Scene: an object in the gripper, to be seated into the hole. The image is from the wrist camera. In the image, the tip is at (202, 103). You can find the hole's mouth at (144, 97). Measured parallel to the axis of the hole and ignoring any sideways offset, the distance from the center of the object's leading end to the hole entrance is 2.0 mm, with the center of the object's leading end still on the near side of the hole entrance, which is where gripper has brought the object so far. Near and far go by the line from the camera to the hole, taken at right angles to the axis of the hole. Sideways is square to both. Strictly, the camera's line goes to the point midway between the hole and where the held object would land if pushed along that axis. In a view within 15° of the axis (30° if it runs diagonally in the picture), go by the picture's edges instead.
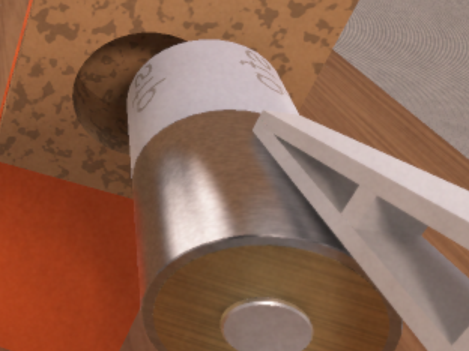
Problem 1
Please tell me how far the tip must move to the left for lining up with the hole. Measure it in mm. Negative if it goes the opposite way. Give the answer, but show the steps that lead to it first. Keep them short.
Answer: Tip at (202, 103), hole at (144, 97)
Gap along the axis ≈ 2.0 mm
Pushed straight in, it lands at (200, 99)
Its miss has a component of 53.4 px to the right
Scale that way ≈ 4.54 px/mm
Offset = 53.4 / 4.54 = 11.8 mm
Final answer: 11.8
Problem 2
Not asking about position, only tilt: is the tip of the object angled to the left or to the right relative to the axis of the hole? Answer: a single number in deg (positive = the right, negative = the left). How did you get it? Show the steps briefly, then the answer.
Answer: Tip at (202, 103)
50 mm back along its center line: (248, 266)
If it were straight, that would be at (261, 258)
The difference has a component of 15.1 px to the left
At about 7.02 px/mm, that's 15.1 / 7.02 = 2.2 mm
Its rear end leans asin(2.2 / 50) = 3° that way, so its tip points to the right
Final answer: 3
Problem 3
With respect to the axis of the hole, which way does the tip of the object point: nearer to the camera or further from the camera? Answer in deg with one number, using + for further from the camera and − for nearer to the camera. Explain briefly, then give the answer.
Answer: If it were straight, the object would be seen about 30° from end-on
It's seen about 32° from end-on
Its rear end leans 32 - 30 = 2° further from the camera, so its tip points nearer to the camera
Final answer: -2
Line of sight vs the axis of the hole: 29 degrees
